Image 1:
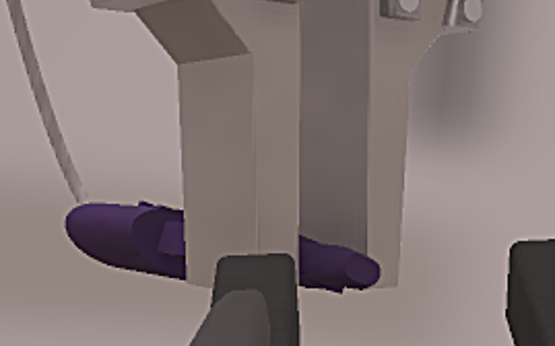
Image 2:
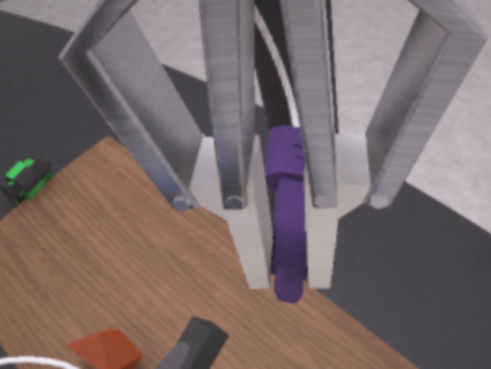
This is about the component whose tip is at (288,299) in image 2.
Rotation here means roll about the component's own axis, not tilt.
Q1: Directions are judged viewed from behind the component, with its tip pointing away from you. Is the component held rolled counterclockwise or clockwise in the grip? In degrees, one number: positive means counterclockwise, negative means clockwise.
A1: 20

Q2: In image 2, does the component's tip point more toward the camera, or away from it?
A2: Toward

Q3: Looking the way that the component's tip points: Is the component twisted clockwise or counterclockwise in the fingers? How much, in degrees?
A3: 20° counterclockwise
